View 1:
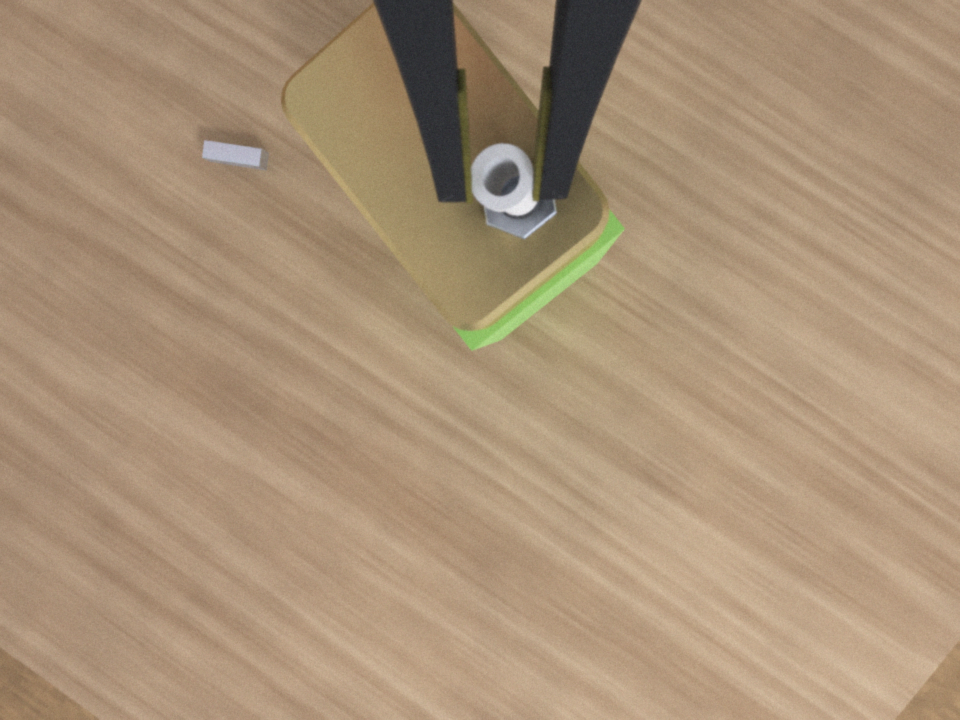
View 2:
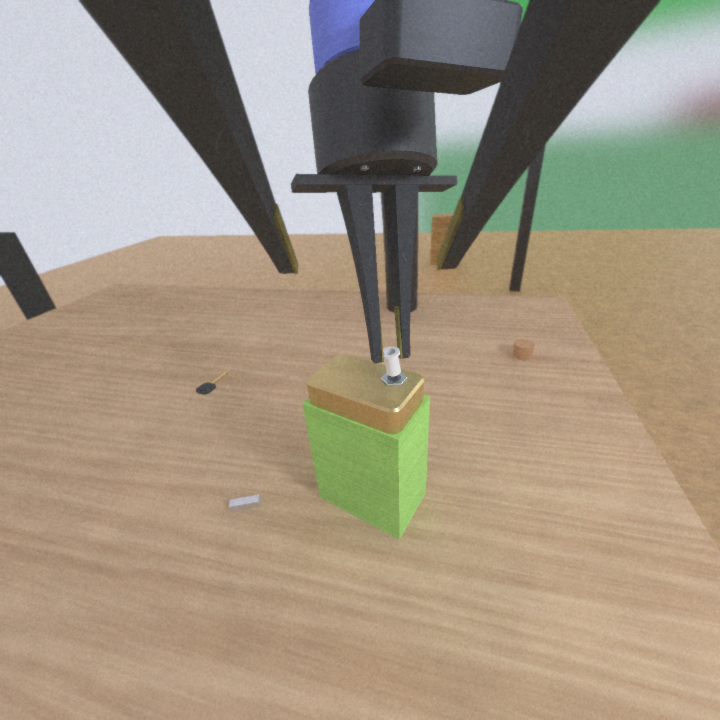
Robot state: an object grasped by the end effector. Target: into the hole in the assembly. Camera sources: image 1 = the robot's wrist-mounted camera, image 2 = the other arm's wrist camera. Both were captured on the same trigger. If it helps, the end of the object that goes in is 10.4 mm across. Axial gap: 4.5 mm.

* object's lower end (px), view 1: (517, 193)
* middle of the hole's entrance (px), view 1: (518, 197)
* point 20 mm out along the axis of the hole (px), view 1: (514, 180)
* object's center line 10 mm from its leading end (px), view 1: (509, 184)
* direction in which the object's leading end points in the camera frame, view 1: [0.24, -0.06, 0.97]
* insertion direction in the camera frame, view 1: [0.09, -0.07, 0.99]
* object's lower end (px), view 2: (393, 372)
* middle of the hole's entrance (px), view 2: (393, 377)
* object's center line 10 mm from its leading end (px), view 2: (391, 361)
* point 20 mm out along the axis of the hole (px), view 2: (393, 354)
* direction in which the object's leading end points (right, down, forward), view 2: [0.21, 0.82, 0.54]
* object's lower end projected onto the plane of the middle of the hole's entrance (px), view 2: (394, 377)
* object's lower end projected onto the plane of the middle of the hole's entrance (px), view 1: (518, 197)
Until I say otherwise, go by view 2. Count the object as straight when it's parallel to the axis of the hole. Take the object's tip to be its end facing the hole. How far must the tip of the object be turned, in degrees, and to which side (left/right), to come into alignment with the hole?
8 degrees, left
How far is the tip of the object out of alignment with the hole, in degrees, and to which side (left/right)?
8 degrees, right
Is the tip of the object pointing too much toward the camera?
No
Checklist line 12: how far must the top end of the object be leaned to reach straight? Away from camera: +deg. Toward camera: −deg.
3°
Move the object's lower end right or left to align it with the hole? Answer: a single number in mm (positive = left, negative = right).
0.1
